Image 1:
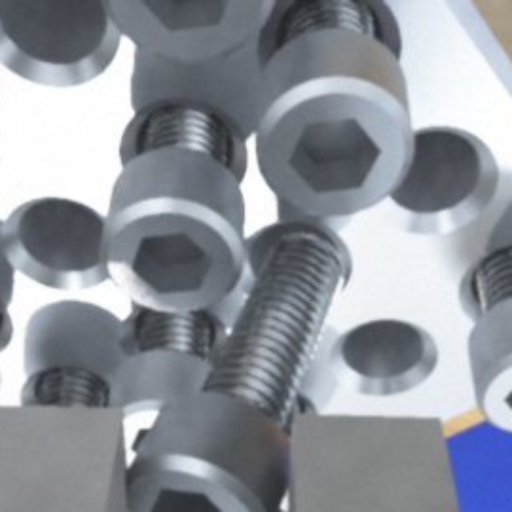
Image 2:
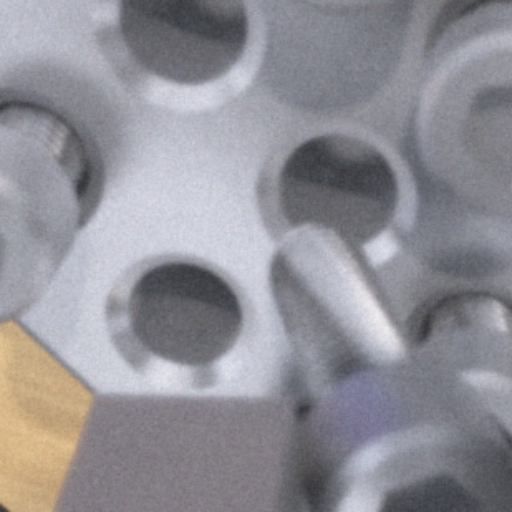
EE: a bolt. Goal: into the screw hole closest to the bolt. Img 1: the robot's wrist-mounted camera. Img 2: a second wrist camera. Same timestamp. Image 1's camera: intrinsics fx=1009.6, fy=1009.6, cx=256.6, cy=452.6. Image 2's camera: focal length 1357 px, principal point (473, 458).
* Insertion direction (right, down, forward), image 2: [0.00, -0.53, 0.85]
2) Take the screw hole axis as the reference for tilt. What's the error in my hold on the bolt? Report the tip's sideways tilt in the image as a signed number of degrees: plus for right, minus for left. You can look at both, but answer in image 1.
16°
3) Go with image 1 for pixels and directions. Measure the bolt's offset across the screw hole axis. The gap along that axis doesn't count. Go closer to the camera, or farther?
Farther.
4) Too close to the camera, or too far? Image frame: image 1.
Too close.
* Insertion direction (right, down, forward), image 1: [0.02, -0.77, 0.64]
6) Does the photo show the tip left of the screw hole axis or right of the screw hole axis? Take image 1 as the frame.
Right
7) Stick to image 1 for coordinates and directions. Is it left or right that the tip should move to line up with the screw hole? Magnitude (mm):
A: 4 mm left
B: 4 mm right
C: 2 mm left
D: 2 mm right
C
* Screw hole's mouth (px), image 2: (336, 200)
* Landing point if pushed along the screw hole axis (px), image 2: (321, 246)
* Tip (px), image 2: (316, 267)
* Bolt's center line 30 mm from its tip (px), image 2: (410, 486)
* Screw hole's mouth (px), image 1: (293, 267)
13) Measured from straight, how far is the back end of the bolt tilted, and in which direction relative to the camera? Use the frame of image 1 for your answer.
3°, toward the camera
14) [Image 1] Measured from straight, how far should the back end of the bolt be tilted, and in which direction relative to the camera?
3°, away from the camera
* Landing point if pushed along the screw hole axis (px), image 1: (307, 238)
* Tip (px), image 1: (307, 264)
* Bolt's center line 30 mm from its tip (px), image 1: (207, 482)
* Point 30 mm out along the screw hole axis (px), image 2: (291, 386)
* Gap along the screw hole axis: 4 mm
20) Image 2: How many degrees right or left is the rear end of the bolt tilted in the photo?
16° right.
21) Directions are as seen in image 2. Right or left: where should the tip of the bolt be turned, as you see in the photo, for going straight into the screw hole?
right
